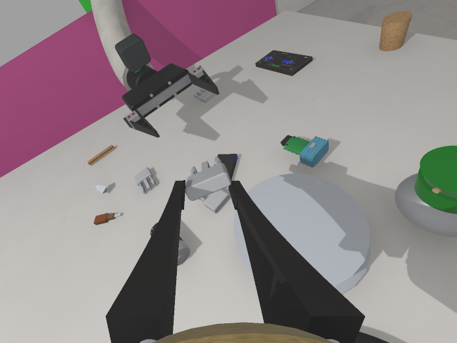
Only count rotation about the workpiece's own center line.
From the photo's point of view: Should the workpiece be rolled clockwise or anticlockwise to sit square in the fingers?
clockwise

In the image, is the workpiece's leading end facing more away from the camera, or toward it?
away
